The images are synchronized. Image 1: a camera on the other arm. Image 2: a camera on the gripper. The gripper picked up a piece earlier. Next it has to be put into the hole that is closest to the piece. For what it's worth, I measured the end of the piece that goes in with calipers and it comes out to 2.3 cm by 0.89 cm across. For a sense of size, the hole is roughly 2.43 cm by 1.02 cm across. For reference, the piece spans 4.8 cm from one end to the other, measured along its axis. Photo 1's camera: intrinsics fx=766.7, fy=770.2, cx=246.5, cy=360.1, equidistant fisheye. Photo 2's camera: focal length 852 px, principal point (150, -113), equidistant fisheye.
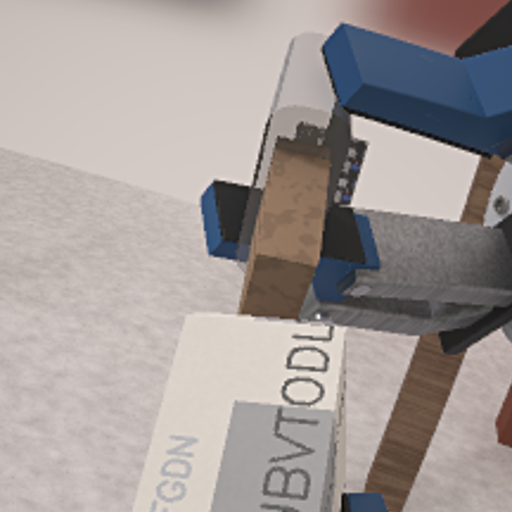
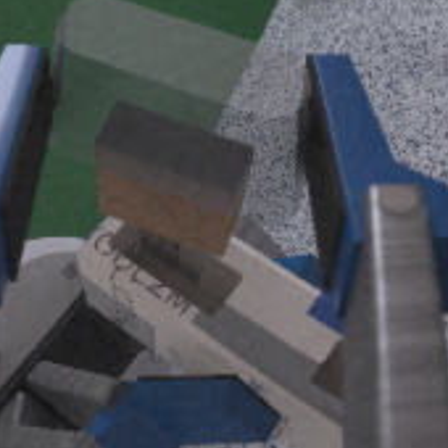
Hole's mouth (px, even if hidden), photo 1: (284, 377)
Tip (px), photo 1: (272, 306)
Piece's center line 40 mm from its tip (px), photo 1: (299, 134)
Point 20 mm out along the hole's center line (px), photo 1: (303, 272)
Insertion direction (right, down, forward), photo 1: [-0.18, 0.82, -0.54]
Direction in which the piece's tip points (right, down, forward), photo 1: [-0.15, 0.83, -0.54]
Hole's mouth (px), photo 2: (174, 260)
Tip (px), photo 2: (169, 216)
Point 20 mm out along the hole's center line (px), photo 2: (176, 216)
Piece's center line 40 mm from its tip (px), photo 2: (178, 88)
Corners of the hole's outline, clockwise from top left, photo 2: (140, 205), (245, 276), (212, 318), (105, 243)
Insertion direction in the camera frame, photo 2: [0.01, 0.73, 0.69]
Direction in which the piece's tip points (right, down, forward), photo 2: [-0.01, 0.75, 0.67]
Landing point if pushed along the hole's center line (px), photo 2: (169, 237)
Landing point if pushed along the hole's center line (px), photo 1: (261, 361)
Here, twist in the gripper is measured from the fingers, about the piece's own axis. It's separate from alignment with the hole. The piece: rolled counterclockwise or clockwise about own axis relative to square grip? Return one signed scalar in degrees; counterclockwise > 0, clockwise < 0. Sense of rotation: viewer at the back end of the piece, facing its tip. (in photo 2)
-20
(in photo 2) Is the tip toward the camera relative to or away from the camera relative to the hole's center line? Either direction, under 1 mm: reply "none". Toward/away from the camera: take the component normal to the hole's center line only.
Away
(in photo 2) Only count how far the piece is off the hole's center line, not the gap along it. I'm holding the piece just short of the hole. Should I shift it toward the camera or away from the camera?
I should shift it toward the camera.
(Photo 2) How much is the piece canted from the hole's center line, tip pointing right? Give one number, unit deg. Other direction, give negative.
-1
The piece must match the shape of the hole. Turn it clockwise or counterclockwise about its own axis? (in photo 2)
Clockwise
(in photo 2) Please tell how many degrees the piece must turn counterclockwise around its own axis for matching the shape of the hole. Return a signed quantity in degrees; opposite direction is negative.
-15
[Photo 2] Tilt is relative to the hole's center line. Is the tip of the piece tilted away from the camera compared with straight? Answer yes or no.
no
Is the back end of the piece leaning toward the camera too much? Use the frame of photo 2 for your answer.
No
